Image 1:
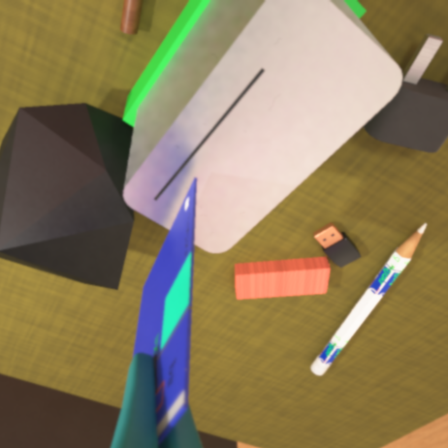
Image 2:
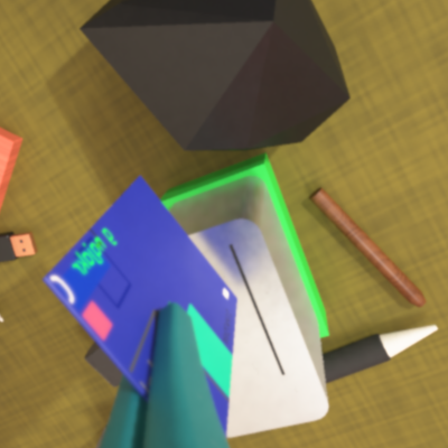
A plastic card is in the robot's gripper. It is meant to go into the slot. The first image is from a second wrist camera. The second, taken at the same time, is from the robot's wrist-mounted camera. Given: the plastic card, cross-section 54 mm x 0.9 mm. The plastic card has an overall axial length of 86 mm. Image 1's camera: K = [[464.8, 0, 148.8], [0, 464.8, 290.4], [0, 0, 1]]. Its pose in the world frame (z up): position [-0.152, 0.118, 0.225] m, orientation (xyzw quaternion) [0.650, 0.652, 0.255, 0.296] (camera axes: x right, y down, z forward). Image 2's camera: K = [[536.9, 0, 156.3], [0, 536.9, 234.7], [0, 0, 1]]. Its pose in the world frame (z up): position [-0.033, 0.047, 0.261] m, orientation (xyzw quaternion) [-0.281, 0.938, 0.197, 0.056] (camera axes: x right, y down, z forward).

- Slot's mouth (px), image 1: [203, 141]
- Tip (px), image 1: [167, 237]
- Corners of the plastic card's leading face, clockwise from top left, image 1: [193, 180], [195, 181], [146, 284], [144, 284]
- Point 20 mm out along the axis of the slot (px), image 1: [204, 176]
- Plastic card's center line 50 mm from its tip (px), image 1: [155, 344]
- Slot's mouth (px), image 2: [257, 311]
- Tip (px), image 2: [189, 238]
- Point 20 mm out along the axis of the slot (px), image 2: [255, 341]
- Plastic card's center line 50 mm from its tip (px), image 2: [165, 303]
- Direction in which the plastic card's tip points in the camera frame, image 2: [0.17, -0.32, 0.93]
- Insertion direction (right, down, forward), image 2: [0.22, -0.34, 0.92]
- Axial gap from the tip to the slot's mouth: 4.9 mm
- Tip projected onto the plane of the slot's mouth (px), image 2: [191, 233]
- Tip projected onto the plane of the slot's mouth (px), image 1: [167, 229]
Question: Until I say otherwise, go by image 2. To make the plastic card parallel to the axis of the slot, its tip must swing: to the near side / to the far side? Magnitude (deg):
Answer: Near side, 1.6 degrees
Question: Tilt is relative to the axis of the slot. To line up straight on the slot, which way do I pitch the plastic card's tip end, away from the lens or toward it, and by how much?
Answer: Toward the lens, 1.6°
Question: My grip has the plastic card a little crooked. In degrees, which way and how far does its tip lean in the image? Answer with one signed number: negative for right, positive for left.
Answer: 2.2°
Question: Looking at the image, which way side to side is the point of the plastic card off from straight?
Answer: Left
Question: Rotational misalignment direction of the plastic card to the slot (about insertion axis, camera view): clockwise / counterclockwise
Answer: counterclockwise
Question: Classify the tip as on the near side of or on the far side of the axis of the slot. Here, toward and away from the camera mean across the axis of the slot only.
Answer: Near side
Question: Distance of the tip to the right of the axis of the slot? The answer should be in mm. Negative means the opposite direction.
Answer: -29.0
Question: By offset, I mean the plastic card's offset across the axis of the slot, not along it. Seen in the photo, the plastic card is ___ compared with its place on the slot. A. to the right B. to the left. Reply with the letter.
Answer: B
